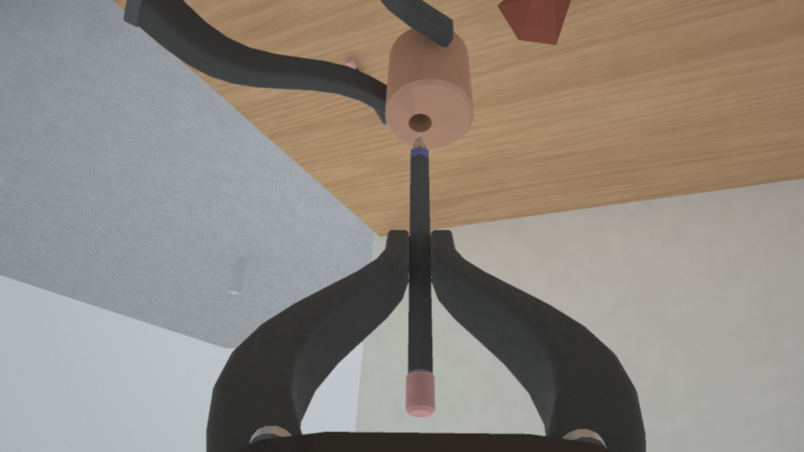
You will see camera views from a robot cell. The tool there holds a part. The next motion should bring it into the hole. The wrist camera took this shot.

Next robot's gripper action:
It's lined up and straight, so guide it straight in.
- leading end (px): [419, 133]
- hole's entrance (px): [420, 123]
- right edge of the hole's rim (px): [432, 123]
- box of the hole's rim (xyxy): [408, 113, 432, 132]
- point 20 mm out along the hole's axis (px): [420, 156]
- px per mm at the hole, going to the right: 2.4
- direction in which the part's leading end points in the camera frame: [0.02, -0.78, 0.62]
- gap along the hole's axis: 6.3 mm
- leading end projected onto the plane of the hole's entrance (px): [419, 123]
